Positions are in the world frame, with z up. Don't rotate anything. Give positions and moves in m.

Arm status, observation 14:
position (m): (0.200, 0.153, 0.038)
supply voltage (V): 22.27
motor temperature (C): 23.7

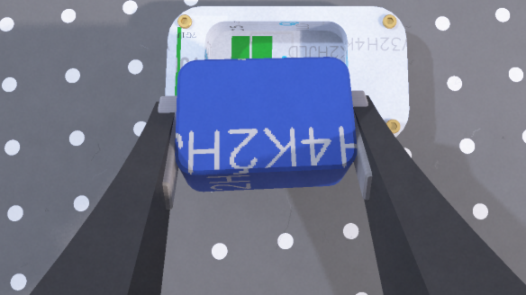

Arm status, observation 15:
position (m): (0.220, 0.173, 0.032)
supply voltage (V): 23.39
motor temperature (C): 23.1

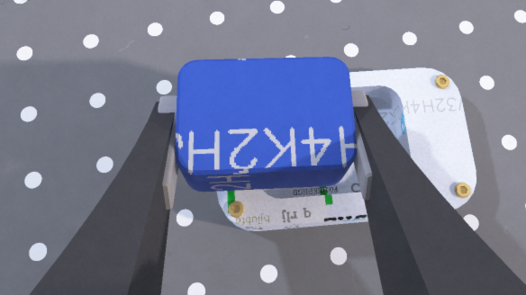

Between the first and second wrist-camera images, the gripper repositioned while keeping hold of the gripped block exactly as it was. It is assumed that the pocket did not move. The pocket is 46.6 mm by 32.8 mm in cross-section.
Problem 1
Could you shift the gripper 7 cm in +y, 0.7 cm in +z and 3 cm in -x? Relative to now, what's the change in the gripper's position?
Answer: (-0.030, 0.070, 0.007)
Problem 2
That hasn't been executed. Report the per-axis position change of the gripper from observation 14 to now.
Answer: (0.020, 0.020, -0.006)
